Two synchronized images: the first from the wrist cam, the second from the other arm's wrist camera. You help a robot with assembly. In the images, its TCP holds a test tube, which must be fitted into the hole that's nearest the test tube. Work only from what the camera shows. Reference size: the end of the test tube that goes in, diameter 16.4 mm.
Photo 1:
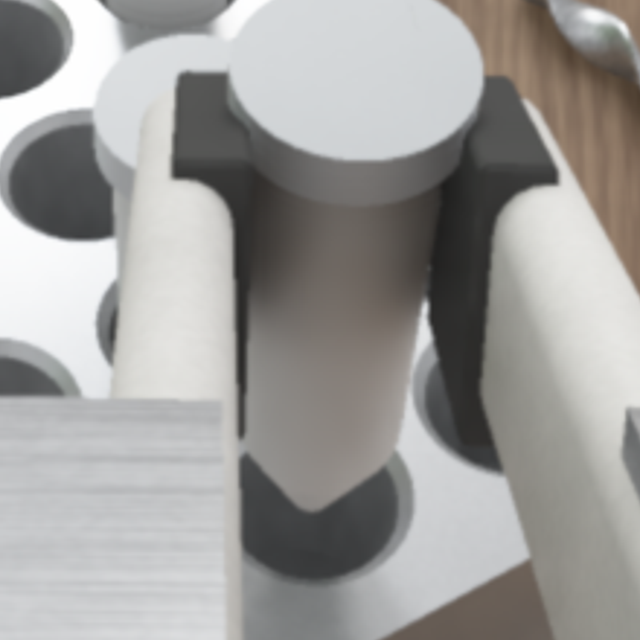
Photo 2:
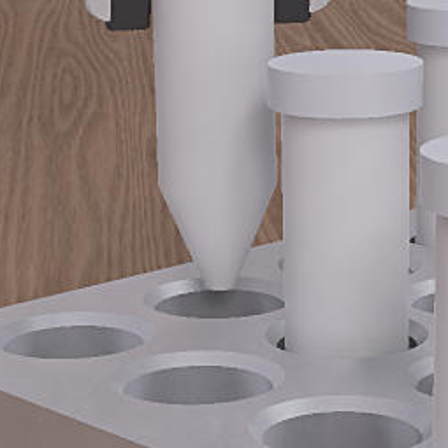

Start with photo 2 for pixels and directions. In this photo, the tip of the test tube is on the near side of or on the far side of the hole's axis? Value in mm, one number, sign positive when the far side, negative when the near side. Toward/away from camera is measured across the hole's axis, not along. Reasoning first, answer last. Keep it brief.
Photo 2: bottom at [220, 286], hole at [219, 296]
Photo 1: bottom at [310, 494], hole at [312, 494]
Let g be the gap along the axis, d the offset away from photo 2's camera, and s the offset to the right in photo 2
s ≈ 0.1 mm
In photo 2 it looks 1.4 mm out along the axis: 0.96 g + 0.27 d = 1.4
In photo 1 it looks 0.0 mm out along the axis: 0.52 g - 0.86 d + 0.04 s = 0.0
Solving: g = 1.2 mm, d = 0.8 mm
=> +0.8

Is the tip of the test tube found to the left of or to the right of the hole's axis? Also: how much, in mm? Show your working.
Bottom at [220, 286], hole at [219, 296]
Gap along the axis ≈ 1.3 mm
Pushed straight in, it lands at [220, 295]
Its miss has a component of 0.8 px right
Scale that way ≈ 7.08 px/mm
Offset = 0.8 / 7.08 = 0.1 mm
=> Right, 0.1 mm
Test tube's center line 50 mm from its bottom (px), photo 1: [343, 184]
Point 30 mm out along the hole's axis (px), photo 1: [331, 327]
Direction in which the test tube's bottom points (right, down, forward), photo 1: [-0.01, 0.62, 0.79]
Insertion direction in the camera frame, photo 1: [-0.02, 0.62, 0.79]
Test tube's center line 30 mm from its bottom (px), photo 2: [214, 74]
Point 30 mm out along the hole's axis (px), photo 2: [213, 84]
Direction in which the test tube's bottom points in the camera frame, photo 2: [0.01, 0.94, 0.35]
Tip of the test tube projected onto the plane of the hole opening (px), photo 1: [310, 500]
